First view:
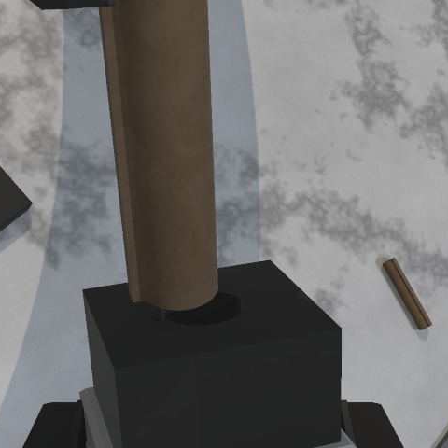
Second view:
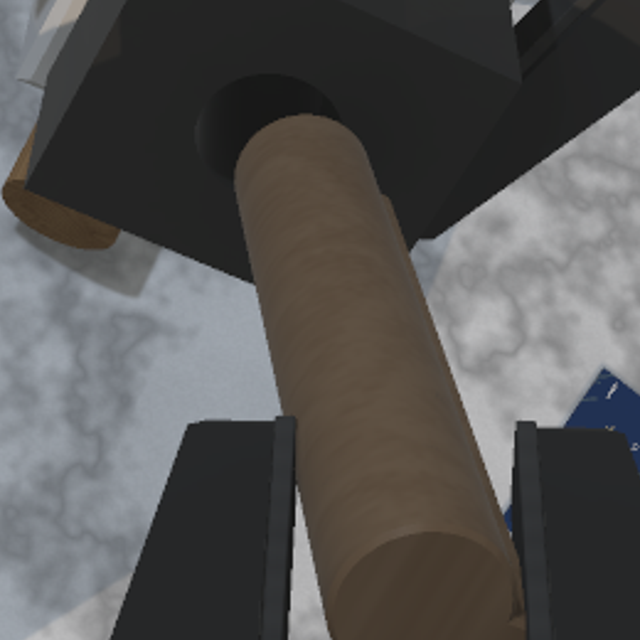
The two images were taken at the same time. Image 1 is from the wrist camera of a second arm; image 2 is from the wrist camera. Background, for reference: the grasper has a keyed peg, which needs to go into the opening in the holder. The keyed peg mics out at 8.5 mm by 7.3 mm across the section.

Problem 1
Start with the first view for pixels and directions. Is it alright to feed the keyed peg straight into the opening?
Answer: No. Swing the keyed peg's tail end 11° to the far side, pivoting on its leading end. Shift the keyed peg 2.0 mm right. Then push it straight in.

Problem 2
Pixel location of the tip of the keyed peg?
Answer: [180, 289]

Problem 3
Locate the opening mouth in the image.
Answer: [202, 307]

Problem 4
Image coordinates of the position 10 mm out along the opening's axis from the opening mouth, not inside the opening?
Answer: [196, 209]

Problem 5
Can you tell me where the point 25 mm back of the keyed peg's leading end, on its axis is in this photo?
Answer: [163, 30]

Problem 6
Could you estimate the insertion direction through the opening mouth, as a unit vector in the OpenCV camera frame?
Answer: [0.06, 0.93, 0.37]

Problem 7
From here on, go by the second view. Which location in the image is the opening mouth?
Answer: [269, 137]

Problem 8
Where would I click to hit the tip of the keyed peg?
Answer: [301, 175]

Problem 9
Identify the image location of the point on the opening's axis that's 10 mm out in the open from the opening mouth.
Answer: [265, 244]

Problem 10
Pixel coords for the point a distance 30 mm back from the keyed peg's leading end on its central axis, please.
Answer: [387, 482]

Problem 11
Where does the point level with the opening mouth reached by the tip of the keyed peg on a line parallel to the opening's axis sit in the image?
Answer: [302, 153]

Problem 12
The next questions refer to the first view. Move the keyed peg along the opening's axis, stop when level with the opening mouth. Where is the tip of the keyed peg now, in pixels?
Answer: [181, 310]
